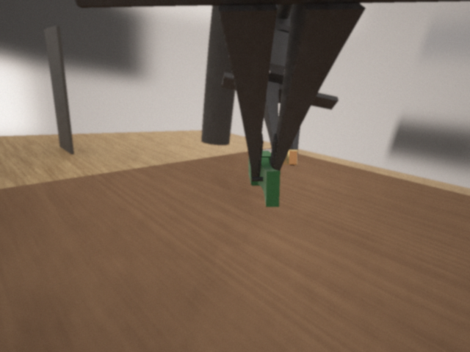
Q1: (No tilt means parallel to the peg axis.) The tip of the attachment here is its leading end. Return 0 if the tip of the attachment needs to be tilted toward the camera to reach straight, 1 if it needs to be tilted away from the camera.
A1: 0
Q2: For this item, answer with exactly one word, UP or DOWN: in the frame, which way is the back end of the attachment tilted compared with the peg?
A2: DOWN
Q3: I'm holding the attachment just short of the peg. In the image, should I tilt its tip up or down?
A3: Down
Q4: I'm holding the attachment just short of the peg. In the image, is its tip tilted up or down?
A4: Up
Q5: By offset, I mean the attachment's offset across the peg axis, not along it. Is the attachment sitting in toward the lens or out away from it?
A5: in
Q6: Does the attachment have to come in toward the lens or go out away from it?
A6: out
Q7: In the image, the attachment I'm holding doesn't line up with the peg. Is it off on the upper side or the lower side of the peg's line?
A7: lower
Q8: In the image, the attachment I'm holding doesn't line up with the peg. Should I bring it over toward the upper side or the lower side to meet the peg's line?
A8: upper
